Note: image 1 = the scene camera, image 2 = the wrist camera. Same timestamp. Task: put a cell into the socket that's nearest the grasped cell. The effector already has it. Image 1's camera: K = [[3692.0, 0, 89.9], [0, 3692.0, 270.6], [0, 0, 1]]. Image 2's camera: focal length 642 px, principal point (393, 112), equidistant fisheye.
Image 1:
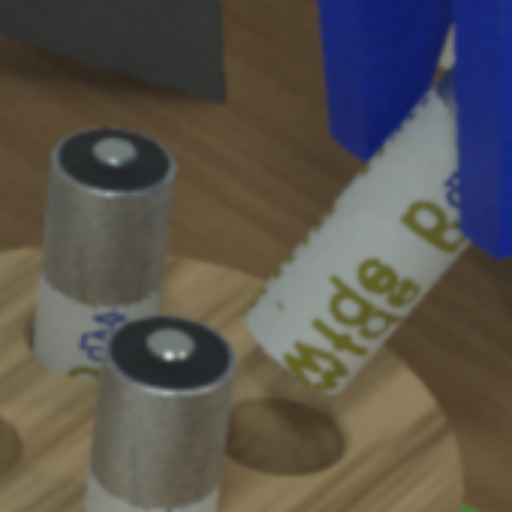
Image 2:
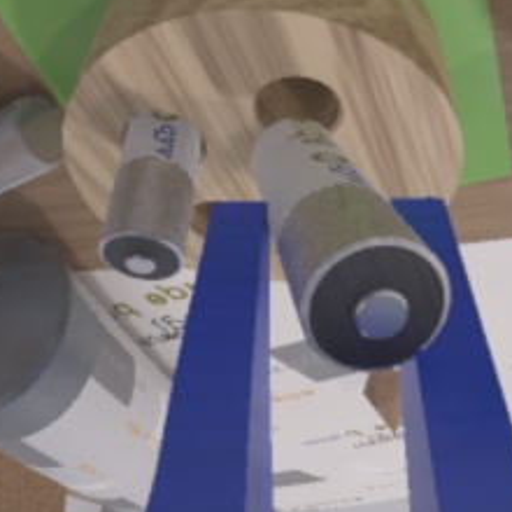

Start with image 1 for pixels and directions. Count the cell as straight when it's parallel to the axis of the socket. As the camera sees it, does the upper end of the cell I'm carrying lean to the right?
Yes
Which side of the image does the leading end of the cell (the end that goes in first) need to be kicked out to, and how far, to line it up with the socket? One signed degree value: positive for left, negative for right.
-31°
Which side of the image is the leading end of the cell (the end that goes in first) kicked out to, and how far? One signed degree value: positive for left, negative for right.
31°
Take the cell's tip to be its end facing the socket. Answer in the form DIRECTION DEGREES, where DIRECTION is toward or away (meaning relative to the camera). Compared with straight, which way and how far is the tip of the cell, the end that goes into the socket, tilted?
toward 16
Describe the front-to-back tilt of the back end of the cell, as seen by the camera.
Leaning away from the camera
